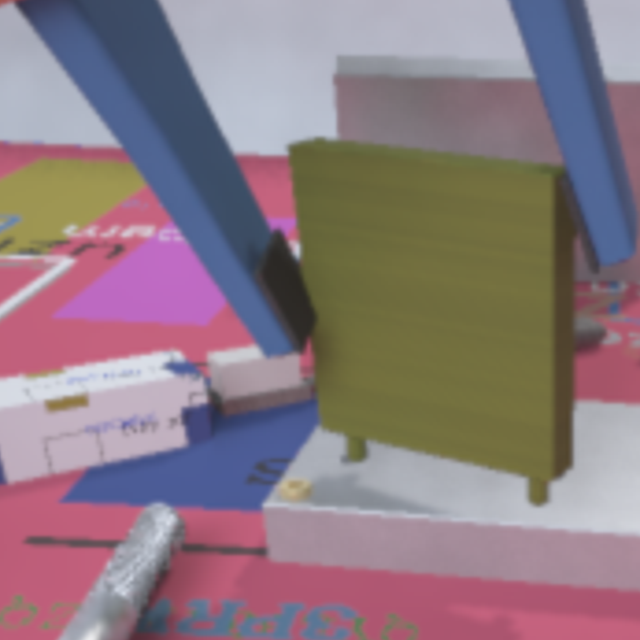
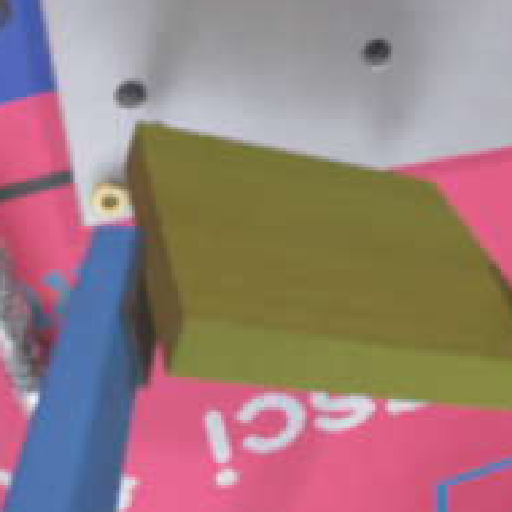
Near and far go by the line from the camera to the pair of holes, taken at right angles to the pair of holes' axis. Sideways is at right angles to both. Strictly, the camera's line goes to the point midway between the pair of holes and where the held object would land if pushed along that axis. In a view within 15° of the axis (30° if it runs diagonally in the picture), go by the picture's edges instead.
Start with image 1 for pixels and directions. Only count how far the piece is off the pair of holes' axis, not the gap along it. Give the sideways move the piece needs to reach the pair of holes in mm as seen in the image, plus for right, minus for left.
+1.3 mm

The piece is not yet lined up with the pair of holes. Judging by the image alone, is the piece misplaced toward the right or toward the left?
Toward the left

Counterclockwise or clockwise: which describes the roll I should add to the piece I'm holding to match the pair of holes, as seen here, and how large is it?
Counterclockwise, 22°.

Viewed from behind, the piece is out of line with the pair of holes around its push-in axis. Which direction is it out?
Clockwise

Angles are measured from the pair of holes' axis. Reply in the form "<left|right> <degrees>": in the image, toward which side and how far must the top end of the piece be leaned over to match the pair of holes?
right 2

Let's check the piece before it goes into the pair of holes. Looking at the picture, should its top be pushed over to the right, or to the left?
Right

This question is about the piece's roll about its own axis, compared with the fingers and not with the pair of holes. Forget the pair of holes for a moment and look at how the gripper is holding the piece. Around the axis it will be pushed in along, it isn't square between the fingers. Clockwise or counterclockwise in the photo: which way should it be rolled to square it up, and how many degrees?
counterclockwise, 20 degrees

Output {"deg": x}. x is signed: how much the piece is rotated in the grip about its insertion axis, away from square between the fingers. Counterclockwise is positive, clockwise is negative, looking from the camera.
{"deg": -20}

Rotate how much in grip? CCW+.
+20°

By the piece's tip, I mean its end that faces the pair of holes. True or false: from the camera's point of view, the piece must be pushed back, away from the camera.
True

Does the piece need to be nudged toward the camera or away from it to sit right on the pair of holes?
Away from it

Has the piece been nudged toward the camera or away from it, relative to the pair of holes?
Toward it
